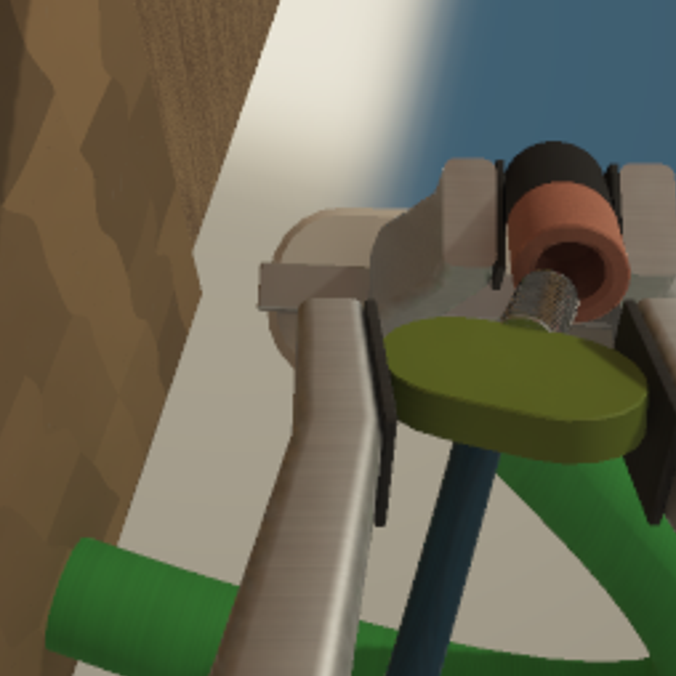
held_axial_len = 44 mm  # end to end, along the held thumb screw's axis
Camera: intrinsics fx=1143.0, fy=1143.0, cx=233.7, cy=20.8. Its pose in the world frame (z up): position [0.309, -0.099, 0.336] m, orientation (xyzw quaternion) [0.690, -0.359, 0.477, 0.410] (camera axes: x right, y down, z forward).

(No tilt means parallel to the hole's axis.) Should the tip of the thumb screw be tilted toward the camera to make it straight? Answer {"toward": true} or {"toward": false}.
{"toward": true}
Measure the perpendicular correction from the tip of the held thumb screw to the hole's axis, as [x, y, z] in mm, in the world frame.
[3.1, 2.4, 2.8]
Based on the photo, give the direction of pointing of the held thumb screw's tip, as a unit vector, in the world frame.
[0.59, -0.79, 0.18]
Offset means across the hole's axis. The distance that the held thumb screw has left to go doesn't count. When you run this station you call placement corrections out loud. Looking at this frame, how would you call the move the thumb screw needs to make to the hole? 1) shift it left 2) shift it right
2
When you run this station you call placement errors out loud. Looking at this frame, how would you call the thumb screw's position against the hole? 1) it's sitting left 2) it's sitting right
1
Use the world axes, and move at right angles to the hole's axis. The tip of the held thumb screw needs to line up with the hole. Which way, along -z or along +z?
+z
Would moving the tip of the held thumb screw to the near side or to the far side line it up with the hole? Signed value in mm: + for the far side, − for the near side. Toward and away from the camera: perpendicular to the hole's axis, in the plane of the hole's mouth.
-2.6
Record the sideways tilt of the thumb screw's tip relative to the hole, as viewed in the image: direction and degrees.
Right, 13°
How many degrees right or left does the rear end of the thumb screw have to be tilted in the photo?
13° right.
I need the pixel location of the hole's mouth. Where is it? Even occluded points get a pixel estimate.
(570, 275)
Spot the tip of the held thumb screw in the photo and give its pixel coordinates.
(547, 297)
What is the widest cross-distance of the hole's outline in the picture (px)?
71 px
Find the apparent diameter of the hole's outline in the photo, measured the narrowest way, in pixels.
59 px
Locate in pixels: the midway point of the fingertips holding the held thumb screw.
(491, 350)
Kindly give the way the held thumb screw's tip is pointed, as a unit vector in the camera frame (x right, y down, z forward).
[0.42, -0.16, 0.89]
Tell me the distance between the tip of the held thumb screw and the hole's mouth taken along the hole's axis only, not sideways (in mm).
1.5 mm
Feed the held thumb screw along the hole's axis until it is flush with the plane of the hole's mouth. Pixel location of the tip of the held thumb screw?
(547, 292)
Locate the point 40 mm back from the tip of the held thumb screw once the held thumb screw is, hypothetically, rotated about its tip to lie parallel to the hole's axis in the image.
(574, 471)
